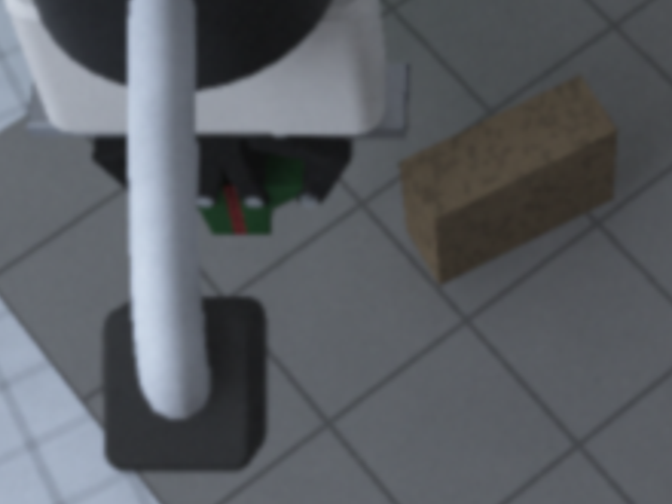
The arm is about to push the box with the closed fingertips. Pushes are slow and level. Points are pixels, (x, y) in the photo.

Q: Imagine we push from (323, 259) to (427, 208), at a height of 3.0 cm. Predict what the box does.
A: It slides along with almost no turn.
